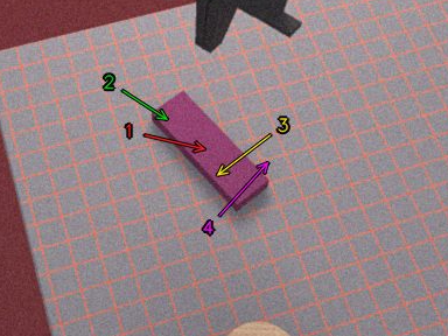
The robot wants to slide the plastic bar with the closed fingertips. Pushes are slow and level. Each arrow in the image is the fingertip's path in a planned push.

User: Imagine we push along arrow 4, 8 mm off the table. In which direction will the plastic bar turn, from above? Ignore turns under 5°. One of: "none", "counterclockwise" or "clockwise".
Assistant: counterclockwise
